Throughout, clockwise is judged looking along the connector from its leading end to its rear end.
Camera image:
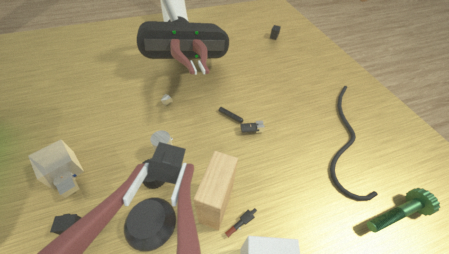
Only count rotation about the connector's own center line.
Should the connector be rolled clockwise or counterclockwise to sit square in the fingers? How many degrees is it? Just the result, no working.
19 deg clockwise

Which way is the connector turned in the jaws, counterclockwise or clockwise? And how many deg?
19 deg counterclockwise
